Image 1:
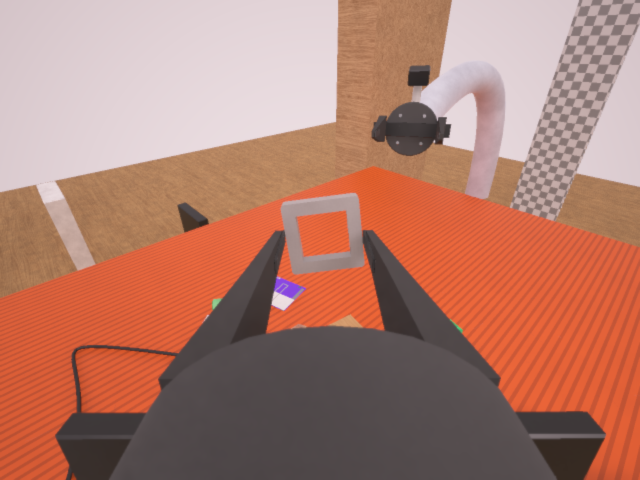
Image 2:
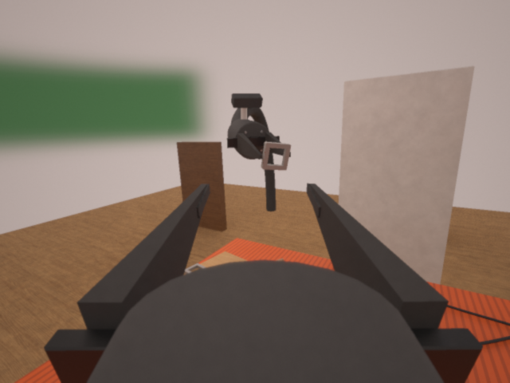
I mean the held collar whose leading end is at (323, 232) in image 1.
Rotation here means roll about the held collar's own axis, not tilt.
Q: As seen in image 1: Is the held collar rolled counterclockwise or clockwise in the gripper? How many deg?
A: 7° counterclockwise
